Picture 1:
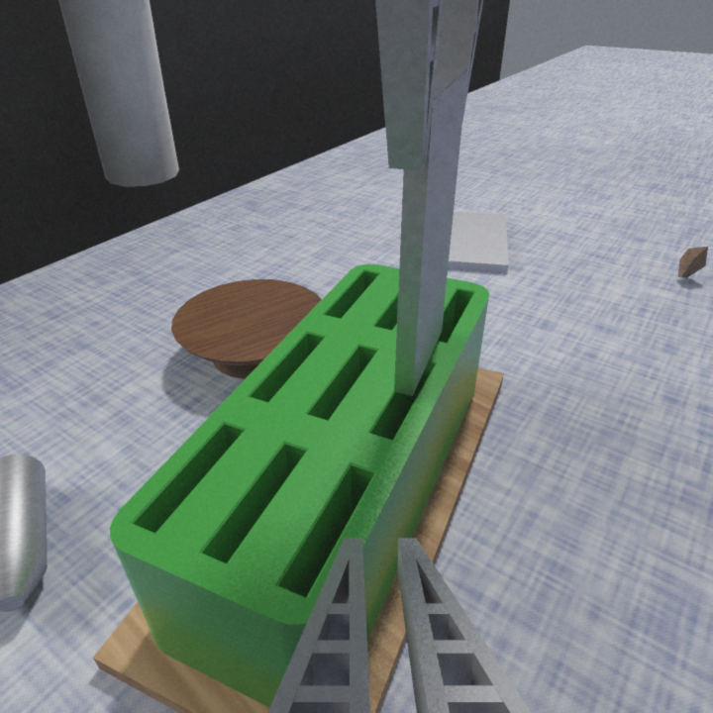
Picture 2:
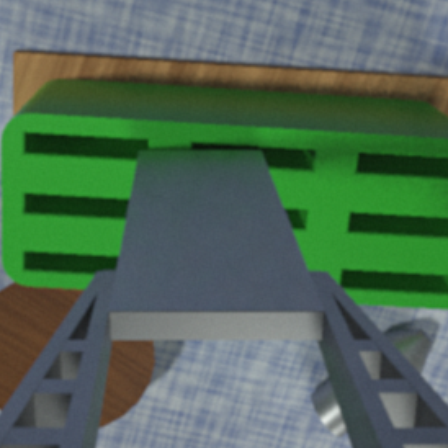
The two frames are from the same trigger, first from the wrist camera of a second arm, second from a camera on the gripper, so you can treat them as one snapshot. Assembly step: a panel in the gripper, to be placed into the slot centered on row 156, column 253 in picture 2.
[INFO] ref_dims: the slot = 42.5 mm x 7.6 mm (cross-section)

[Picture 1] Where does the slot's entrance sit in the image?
(405, 395)

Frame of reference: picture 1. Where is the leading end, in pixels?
(419, 359)

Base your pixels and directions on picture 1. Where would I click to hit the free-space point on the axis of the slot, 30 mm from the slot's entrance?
(409, 319)

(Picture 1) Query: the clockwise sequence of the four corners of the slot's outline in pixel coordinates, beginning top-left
(415, 358), (434, 363), (393, 438), (370, 432)

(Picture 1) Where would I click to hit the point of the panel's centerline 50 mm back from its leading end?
(429, 228)

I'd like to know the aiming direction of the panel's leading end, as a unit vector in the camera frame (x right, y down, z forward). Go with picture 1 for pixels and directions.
[0.02, 0.80, 0.59]

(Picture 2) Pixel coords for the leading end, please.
(199, 159)

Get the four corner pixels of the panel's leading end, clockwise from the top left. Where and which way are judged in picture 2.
(138, 150), (261, 150), (260, 167), (139, 167)

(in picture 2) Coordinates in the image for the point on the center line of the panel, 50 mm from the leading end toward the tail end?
(206, 227)

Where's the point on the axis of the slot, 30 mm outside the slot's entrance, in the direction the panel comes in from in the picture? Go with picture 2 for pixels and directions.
(265, 192)

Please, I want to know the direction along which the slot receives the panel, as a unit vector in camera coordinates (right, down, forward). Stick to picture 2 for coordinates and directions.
[0.00, -0.23, 0.97]

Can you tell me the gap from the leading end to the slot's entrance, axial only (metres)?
0.002 m

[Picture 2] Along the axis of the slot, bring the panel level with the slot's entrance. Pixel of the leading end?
(199, 156)

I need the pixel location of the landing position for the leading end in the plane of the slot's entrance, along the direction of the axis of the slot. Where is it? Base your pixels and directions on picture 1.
(419, 364)

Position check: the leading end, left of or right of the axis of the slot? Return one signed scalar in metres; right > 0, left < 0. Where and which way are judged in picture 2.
-0.018

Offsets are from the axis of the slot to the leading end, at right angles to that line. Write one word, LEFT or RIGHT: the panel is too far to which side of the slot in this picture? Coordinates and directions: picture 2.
LEFT

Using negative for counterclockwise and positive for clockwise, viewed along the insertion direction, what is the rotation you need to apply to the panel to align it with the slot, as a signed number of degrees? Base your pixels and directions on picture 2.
+4°

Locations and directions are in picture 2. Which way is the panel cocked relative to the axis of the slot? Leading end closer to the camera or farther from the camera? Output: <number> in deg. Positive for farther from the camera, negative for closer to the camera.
0

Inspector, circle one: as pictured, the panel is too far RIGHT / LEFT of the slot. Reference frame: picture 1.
Right

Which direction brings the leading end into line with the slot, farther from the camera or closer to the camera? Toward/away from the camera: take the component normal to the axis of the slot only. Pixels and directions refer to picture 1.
Closer

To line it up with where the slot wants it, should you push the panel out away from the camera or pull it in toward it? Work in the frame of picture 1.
Pull in
